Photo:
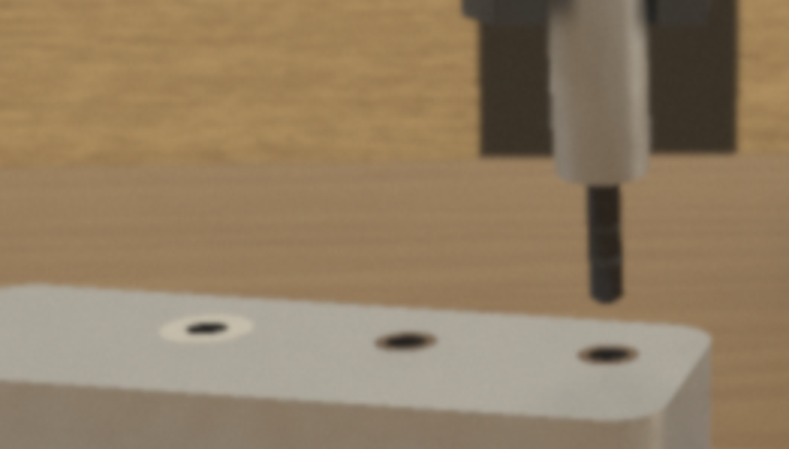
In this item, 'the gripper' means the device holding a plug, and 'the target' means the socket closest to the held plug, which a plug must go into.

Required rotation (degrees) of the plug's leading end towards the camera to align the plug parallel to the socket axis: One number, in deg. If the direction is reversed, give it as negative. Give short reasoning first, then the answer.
Leading end at (607, 299)
20 mm back along its center line: (600, 112)
If it were straight, that would be at (606, 107)
The difference has a component of 4.3 px towards the camera
At about 2.1 px/mm, that's 4.3 / 2.1 = 2.0 mm
Its rear end leans asin(2.0 / 20) = 6° that way, so its leading end points away from the camera
Answer: 6
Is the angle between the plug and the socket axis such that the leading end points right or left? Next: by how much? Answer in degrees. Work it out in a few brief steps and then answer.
Leading end at (607, 299)
20 mm back along its center line: (600, 112)
If it were straight, that would be at (606, 107)
The difference has a component of 6.3 px left
At about 10.27 px/mm, that's 6.3 / 10.27 = 0.6 mm
Its rear end leans asin(0.6 / 20) = 2° that way, so its leading end points right
Answer: Right, 2°
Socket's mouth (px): (608, 354)
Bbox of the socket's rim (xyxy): [587, 348, 628, 361]
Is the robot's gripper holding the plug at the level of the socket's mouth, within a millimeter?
No
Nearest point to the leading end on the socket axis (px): (608, 299)
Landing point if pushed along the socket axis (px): (607, 355)
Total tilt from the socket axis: 6°
